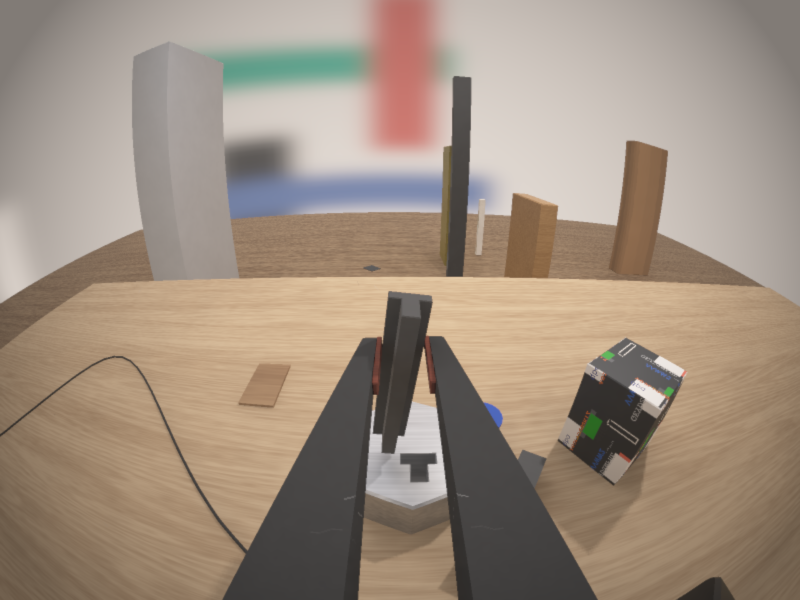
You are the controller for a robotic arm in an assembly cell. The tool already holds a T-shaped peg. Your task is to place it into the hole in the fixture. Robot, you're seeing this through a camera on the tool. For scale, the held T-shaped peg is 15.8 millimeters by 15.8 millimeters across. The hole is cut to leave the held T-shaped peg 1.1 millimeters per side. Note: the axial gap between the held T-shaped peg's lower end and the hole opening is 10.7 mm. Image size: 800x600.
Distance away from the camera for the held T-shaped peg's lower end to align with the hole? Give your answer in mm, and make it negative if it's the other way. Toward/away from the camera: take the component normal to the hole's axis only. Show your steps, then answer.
Tip at (388, 440), hole at (418, 467)
Gap along the axis ≈ 10.7 mm
Pushed straight in, it lands at (388, 453)
Its miss has a component of 12.8 px farther from the camera
Scale that way ≈ 1.53 px/mm
Offset = 12.8 / 1.53 = 8.4 mm
Answer: -8.4

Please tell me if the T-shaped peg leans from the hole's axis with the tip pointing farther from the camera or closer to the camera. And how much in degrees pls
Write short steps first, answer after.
If it were straight, the T-shaped peg would be seen about 41° from end-on
It's seen about 35° from end-on
Its tail end leans 41 - 35 = 6° closer to the camera, so its tip points farther from the camera
Answer: 6° farther
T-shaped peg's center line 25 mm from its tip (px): (393, 408)
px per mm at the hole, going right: 2.0
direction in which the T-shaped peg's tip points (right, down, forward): [-0.12, 0.86, 0.50]
